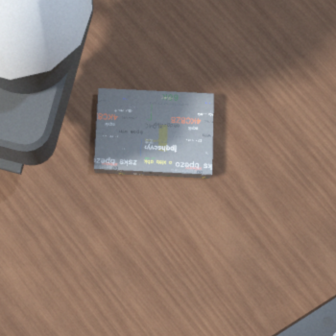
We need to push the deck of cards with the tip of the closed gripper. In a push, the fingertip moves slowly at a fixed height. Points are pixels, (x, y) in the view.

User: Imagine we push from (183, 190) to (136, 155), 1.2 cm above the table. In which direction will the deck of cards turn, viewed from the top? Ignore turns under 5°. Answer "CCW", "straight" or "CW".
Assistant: CW

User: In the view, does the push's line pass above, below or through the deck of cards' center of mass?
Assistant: Below it

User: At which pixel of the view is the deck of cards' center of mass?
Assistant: (153, 133)

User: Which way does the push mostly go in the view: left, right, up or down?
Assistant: left
